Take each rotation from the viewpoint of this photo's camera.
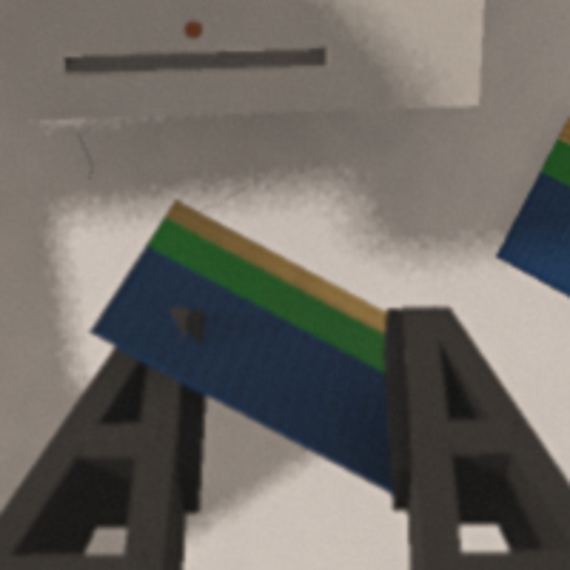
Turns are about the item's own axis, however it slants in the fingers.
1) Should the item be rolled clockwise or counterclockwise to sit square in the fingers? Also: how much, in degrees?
counterclockwise, 27.4 deg
